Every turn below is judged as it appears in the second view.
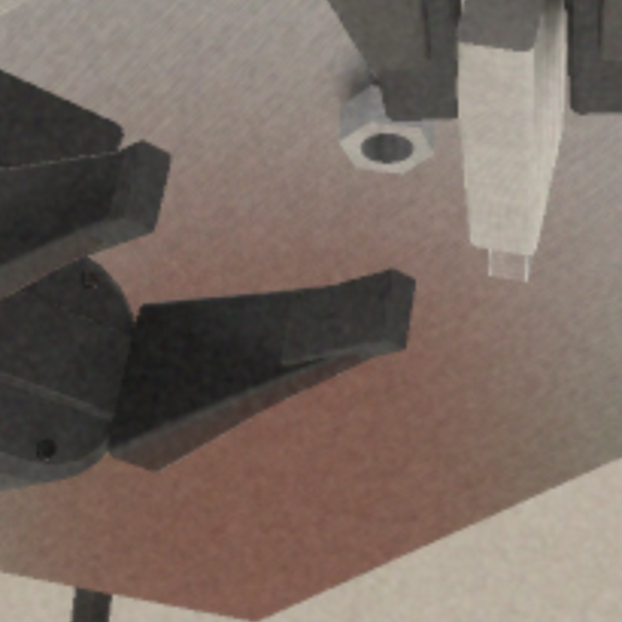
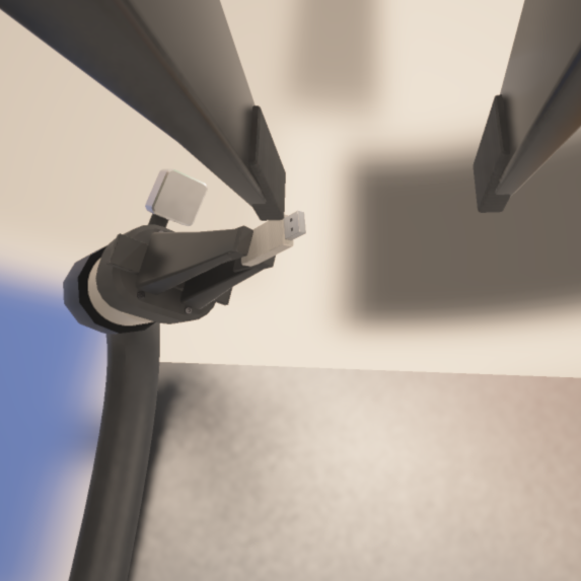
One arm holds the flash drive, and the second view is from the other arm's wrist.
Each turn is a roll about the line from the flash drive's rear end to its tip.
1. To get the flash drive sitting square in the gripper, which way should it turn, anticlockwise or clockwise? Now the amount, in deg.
clockwise, 13°
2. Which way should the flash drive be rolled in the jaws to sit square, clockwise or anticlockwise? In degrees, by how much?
clockwise, 13°
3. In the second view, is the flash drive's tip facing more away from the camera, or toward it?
toward
